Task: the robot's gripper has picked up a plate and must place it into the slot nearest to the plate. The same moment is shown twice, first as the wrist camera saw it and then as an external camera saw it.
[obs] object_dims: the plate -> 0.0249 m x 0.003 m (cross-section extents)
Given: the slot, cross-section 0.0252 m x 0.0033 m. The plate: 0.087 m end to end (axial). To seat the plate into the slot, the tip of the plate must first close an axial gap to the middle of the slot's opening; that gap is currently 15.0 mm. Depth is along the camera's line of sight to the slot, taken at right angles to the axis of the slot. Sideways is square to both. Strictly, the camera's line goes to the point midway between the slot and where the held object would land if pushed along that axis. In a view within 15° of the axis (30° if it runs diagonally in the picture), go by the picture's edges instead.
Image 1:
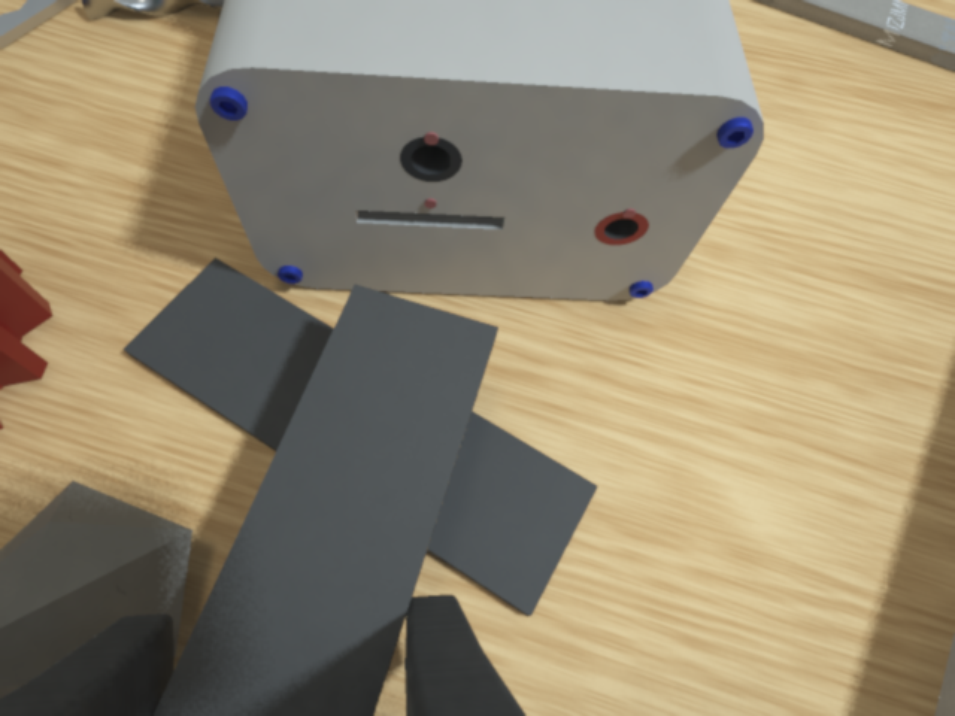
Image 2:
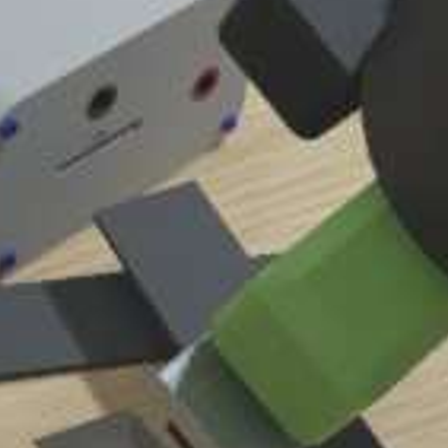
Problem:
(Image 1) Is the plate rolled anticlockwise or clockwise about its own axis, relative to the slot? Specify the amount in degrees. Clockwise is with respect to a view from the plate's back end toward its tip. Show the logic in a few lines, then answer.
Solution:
Across its tip, its midline runs from (355, 288) to (497, 330)
Matched to the slot, that would run from (355, 288) to (497, 330)
So it's rolled about 0°
So: 0°

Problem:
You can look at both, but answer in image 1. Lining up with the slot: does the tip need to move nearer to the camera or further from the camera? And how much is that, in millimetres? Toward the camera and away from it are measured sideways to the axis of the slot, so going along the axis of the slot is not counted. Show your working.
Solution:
Image 1: tip at (426, 309), slot at (430, 219)
Image 2: tip at (143, 199), slot at (99, 147)
Let g be the gap along the axis, d the offset away from image 1's camera, and s the offset to the right in image 1
s ≈ 0.0 mm
In image 1 it looks 14.5 mm out along the axis: 0.78 g + 0.62 d = 14.5
In image 2 it looks 2.7 mm across the axis (down is positive): 0.6 d - 0.8 s = 2.7
Solving: g = 15.0 mm, d = 4.5 mm
So: nearer, 4.5 mm

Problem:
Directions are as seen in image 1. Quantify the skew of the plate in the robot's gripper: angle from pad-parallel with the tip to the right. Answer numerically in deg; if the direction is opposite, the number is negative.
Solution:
21

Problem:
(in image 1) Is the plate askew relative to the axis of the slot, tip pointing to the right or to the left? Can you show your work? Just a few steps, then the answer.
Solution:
Tip at (426, 309)
50 mm back along its center line: (302, 624)
If it were straight, that would be at (411, 642)
The difference has a component of 110.8 px to the left
At about 7.79 px/mm, that's 110.8 / 7.79 = 14.2 mm
Its back end leans asin(14.2 / 50) = 16° that way, so its tip points to the right
So: right

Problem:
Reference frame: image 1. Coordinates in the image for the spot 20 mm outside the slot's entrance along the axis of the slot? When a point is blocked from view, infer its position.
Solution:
(425, 322)

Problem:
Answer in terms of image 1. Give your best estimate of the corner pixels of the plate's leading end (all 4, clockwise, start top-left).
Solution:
(354, 283), (498, 326), (497, 334), (356, 292)

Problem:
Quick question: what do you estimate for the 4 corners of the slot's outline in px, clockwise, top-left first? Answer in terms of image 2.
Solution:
(56, 168), (141, 117), (140, 128), (56, 178)

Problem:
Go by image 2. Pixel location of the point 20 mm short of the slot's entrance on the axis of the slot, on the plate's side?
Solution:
(161, 197)

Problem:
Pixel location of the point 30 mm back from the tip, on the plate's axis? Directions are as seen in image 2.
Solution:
(207, 293)

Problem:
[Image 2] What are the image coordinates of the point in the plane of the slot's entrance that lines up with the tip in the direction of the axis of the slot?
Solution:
(98, 162)

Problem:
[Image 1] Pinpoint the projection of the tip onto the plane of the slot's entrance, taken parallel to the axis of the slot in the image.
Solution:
(429, 235)
